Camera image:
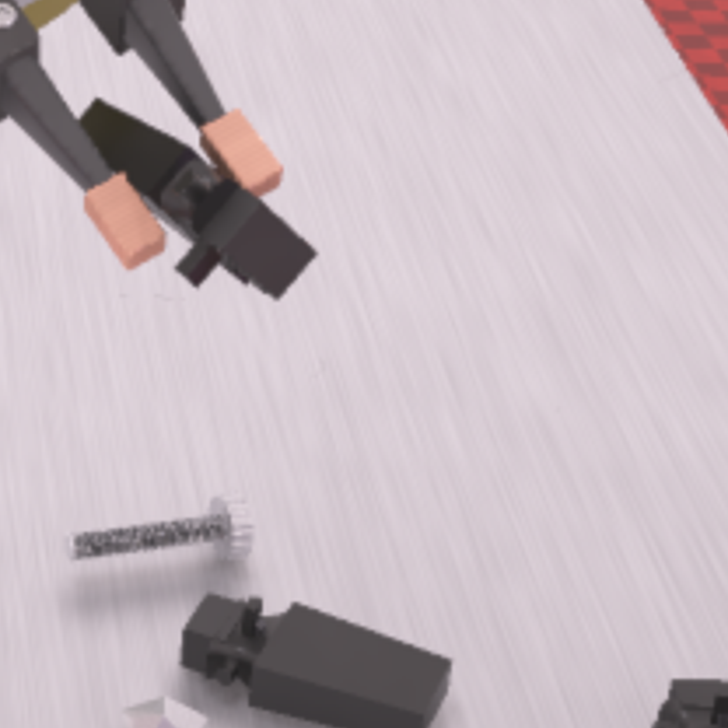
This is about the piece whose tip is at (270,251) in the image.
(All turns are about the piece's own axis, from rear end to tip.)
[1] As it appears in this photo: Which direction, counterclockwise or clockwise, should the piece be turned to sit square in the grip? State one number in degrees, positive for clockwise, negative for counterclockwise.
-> 24

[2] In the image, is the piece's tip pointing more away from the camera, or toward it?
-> Toward

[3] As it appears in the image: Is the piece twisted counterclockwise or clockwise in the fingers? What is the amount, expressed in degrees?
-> Counterclockwise, 24 degrees
